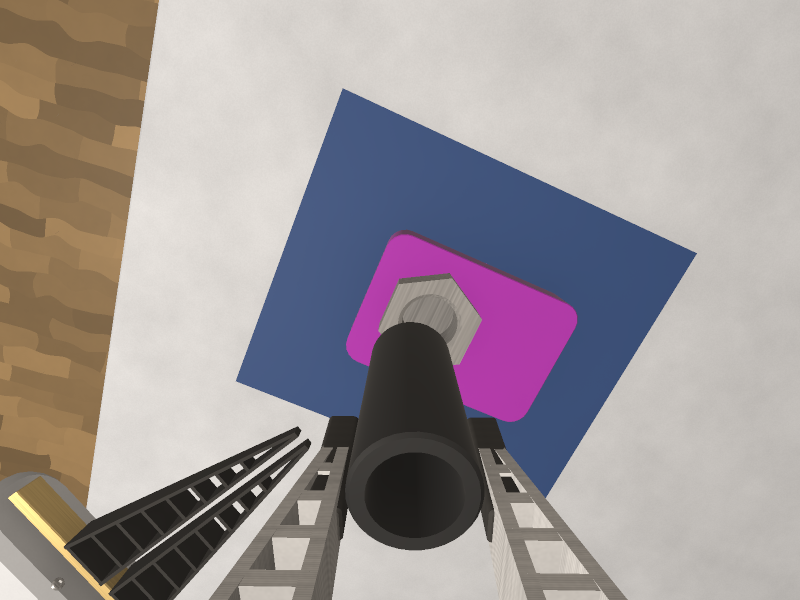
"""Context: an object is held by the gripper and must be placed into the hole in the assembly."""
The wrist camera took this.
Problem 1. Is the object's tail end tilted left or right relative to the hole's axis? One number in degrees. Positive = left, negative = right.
0
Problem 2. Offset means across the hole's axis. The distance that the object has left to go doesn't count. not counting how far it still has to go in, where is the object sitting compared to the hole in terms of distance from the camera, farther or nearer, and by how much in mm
nearer, 15.3 mm
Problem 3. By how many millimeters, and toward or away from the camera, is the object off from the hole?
15.3 mm toward the camera.
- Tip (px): (410,359)
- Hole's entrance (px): (429,325)
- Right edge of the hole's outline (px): (457,322)
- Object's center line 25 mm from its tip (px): (411,397)
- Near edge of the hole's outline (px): (427,298)
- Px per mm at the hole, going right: 2.0
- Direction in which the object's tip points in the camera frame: [0.01, -0.26, 0.97]
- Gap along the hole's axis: 77.3 mm
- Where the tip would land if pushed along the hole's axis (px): (408,297)
